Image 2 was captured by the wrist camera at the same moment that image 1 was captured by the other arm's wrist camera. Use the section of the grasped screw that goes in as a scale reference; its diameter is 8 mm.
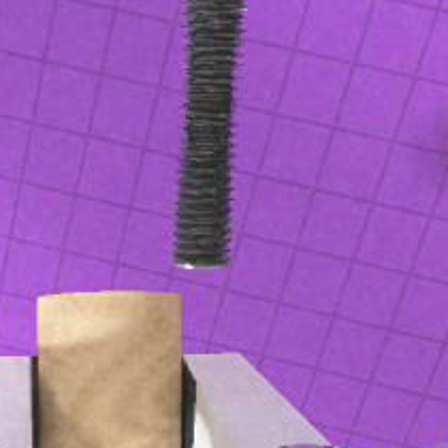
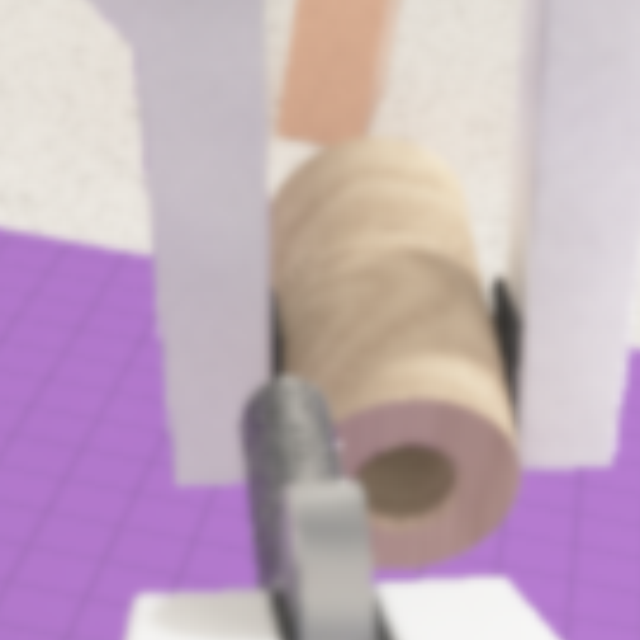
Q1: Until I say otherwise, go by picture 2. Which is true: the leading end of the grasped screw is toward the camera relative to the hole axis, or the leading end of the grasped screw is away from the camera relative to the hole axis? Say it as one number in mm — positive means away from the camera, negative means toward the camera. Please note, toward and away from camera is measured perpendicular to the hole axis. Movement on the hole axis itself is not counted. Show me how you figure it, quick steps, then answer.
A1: Picture 2: tip at (285,418), hole at (406,488)
Picture 1: tip at (200,265), hole at (108,297)
Let g be the gap along the axis, d the offset away from picture 2's camera, and s the offset to the right in picture 2
s ≈ -9.7 mm
In picture 2 it looks -7.6 mm out along the axis: 0.68 g + 0.73 d + 0.03 s = -7.6
In picture 1 it looks 4.0 mm out along the axis: 1.0 g - 0.08 d + 0.02 s = 4.0
Solving: g = 3.2 mm, d = -13.0 mm
Answer: -13.0

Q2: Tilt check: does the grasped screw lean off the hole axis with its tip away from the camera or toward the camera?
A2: Away

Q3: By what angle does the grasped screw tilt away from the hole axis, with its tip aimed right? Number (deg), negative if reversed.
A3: -2

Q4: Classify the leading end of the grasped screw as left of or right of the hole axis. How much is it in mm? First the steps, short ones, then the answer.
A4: Tip at (285,418), hole at (406,488)
Gap along the axis ≈ 3.2 mm
Pushed straight in, it lands at (282,394)
Its miss has a component of 110.3 px left
Scale that way ≈ 11.38 px/mm
Offset = 110.3 / 11.38 = 9.7 mm
Answer: Left, 9.7 mm
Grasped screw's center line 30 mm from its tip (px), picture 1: (214,12)
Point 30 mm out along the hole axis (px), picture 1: (107,82)
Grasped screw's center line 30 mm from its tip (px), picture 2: (311,592)
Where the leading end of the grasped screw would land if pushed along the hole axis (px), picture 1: (200,289)

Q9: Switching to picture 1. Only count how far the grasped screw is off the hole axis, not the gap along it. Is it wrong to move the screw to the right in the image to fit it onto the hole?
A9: Yes

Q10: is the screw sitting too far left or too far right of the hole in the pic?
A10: too far right
